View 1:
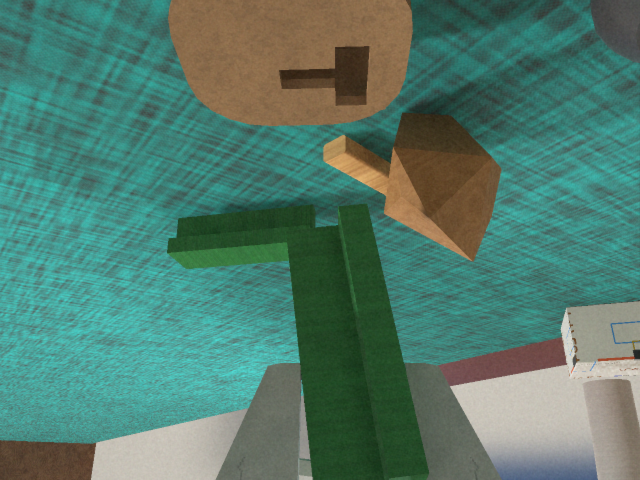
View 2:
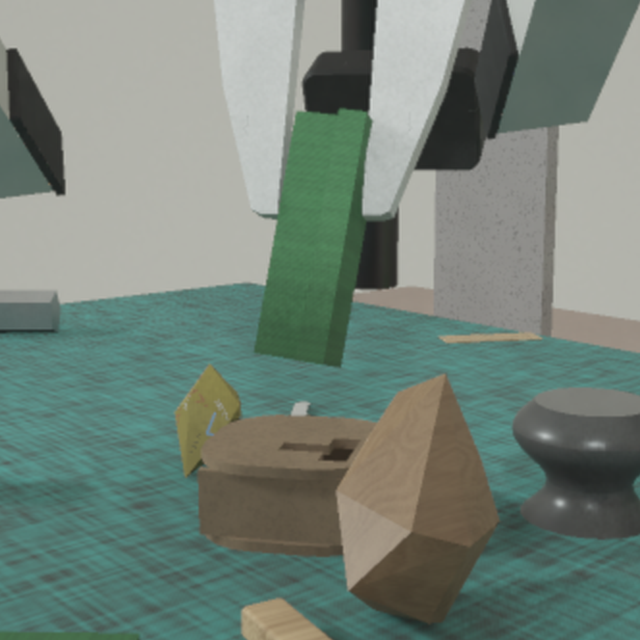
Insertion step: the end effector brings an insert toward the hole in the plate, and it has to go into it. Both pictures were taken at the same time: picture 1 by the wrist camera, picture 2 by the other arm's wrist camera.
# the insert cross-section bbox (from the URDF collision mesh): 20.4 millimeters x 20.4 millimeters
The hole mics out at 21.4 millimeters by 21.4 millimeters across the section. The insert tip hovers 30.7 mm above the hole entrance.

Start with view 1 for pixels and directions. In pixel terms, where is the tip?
(326, 233)
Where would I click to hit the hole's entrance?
(324, 78)
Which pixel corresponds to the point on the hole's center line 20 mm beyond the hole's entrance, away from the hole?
(325, 149)
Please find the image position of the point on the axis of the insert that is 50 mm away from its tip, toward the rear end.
(357, 423)
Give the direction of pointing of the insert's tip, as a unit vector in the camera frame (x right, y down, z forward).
[-0.12, -0.78, 0.61]
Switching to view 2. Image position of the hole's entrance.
(317, 448)
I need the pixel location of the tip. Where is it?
(294, 359)
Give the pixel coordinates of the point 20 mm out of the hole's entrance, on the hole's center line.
(316, 379)
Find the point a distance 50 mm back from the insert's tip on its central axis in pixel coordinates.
(327, 170)
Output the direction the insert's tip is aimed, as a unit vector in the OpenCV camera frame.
[-0.17, 0.98, -0.04]
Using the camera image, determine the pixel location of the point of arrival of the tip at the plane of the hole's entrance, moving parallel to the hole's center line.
(295, 473)
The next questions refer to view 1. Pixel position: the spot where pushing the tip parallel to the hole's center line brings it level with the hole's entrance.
(325, 133)
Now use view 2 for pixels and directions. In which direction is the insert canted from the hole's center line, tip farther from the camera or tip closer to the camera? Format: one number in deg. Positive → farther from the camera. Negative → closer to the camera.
-12
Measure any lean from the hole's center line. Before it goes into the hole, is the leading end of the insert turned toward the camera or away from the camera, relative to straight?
toward
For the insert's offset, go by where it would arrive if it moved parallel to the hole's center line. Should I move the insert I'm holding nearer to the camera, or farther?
I should move it farther.
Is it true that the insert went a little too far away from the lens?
No
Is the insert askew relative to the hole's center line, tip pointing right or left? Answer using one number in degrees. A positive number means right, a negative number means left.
-10
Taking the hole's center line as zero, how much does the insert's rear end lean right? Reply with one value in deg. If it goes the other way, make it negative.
+10
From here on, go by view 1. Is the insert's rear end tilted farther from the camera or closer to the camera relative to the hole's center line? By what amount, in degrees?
closer, 14°
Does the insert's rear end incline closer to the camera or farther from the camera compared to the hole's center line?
closer
